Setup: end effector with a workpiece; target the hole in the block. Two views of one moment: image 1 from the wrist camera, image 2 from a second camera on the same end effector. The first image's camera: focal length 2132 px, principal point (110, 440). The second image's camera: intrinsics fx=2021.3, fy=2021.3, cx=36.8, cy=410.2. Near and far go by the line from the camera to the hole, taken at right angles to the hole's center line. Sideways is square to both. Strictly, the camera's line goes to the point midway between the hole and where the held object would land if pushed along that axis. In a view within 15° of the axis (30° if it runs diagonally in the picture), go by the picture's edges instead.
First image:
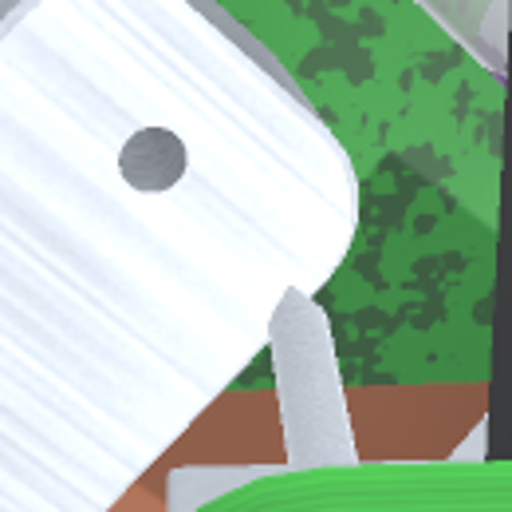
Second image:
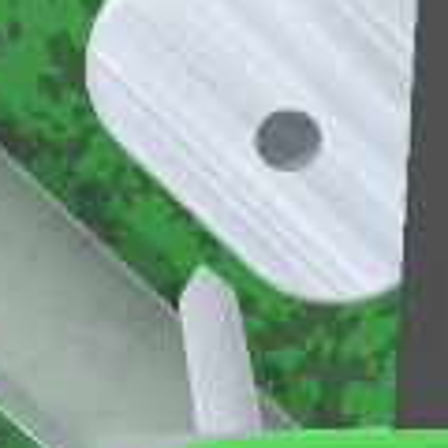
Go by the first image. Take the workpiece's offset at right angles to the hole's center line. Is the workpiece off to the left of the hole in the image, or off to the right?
It's off to the right.
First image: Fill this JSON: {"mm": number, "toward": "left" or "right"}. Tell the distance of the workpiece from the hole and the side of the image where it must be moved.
{"mm": 5, "toward": "left"}
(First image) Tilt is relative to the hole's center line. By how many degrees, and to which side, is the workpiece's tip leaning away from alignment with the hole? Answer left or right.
8 degrees, right
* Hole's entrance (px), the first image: (153, 160)
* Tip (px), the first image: (291, 289)
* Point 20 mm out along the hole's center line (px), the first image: (192, 241)
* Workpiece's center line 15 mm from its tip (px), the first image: (306, 370)
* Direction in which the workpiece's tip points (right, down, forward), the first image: [0.00, -0.47, 0.88]
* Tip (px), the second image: (202, 268)
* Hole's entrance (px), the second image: (288, 140)
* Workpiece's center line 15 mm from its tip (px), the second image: (215, 344)
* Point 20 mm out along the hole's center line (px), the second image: (278, 218)
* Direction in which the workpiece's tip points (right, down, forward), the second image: [0.00, -0.47, 0.88]
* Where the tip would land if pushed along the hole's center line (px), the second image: (228, 139)
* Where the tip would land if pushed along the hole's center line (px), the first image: (214, 154)
